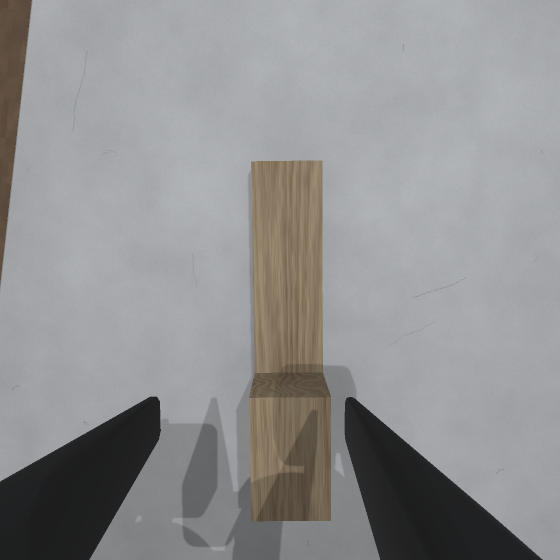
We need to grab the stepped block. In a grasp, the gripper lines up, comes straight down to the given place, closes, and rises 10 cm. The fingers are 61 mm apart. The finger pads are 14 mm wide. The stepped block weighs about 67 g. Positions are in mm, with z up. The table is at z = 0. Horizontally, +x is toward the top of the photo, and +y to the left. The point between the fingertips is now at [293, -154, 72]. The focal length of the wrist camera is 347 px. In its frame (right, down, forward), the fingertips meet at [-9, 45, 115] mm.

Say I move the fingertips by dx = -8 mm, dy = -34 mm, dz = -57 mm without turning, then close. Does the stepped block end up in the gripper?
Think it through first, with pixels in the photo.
Open fingertips: [268, 379] and [391, 379]
Their height above the table: 15 mm
Way in: a finger hits the stepped block at [261, 411].
Answer: No
